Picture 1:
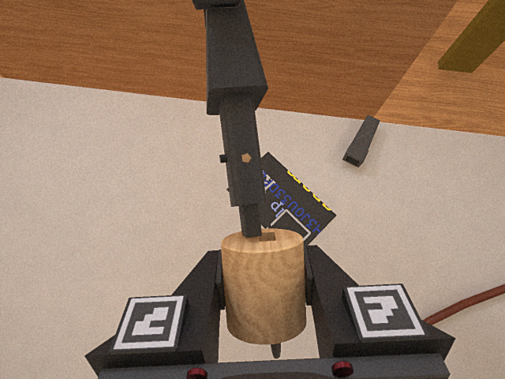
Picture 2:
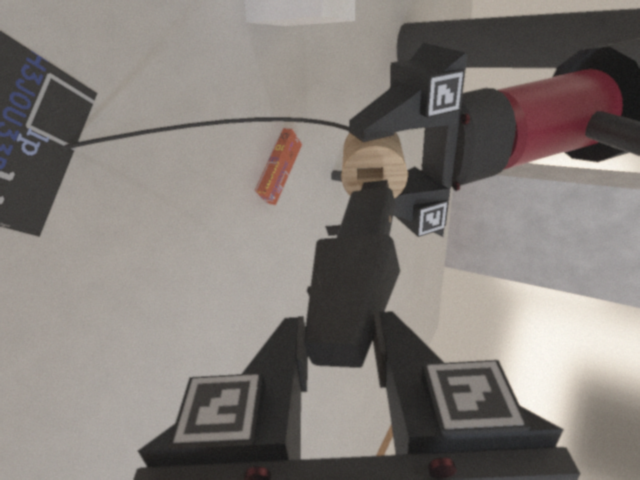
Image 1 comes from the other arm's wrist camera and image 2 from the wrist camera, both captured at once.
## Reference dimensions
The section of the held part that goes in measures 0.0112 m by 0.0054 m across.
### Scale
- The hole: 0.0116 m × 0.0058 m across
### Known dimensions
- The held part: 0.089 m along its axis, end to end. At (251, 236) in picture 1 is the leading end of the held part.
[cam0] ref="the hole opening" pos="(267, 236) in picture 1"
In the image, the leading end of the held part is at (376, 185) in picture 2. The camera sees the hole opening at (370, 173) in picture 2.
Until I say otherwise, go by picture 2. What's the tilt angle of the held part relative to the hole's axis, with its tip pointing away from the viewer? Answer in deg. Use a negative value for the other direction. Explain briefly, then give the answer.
Tip at (376, 185)
50 mm back along its center line: (357, 261)
If it were straight, that would be at (382, 254)
The difference has a component of 6.5 px away from the viewer
At about 2.25 px/mm, that's 6.5 / 2.25 = 2.9 mm
Its back end leans asin(2.9 / 50) = 3° that way, so its tip points toward the viewer
=> -3

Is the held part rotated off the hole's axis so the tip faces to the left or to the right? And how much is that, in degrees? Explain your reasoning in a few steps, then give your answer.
Tip at (376, 185)
50 mm back along its center line: (357, 261)
If it were straight, that would be at (382, 254)
The difference has a component of 25.9 px to the left
At about 2.88 px/mm, that's 25.9 / 2.88 = 9.0 mm
Its back end leans asin(9.0 / 50) = 10° that way, so its tip points to the right
=> 10° right

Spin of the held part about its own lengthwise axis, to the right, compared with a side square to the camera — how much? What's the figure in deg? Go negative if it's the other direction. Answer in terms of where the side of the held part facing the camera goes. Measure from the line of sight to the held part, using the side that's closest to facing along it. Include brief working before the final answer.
Across its tip, its midline runs from (364, 187) to (388, 184)
Square to the camera, that would run from (364, 182) to (388, 188)
So it's rolled about 23° to the left
=> -23

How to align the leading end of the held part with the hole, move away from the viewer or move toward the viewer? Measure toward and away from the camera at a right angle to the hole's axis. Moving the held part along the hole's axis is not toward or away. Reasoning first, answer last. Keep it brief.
Picture 2: tip at (376, 185), hole at (370, 173)
Picture 1: tip at (251, 236), hole at (267, 236)
Let g be the gap along the axis, d the offset away from picture 2's camera, and s the offset to the right in picture 2
s ≈ 2.4 mm
In picture 2 it looks 5.5 mm out along the axis: 0.45 g + 0.89 d - 0.01 s = 5.5
In picture 1 it looks 0.4 mm out along the axis: 0.96 g - 0.02 d - 0.26 s = 0.4
Solving: g = 1.2 mm, d = 5.6 mm
=> Toward

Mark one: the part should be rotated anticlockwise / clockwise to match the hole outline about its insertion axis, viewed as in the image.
clockwise

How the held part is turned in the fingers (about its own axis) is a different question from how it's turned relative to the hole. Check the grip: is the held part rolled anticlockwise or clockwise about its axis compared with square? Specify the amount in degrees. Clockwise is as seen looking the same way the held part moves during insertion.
12° anticlockwise
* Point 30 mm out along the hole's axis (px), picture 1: (262, 152)
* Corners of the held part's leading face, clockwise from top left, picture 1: (242, 236), (256, 234), (261, 235), (246, 238)
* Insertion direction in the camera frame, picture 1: [0.06, 0.99, 0.12]
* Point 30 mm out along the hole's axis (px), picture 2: (372, 209)
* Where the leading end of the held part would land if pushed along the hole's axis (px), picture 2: (376, 184)
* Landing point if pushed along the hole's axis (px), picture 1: (252, 239)

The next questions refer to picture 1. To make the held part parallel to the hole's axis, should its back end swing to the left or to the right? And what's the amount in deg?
4° right

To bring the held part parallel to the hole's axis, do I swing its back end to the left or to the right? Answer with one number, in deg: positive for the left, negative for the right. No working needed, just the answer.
-4

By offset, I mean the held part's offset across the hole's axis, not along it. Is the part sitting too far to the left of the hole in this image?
Yes

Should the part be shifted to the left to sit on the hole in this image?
No
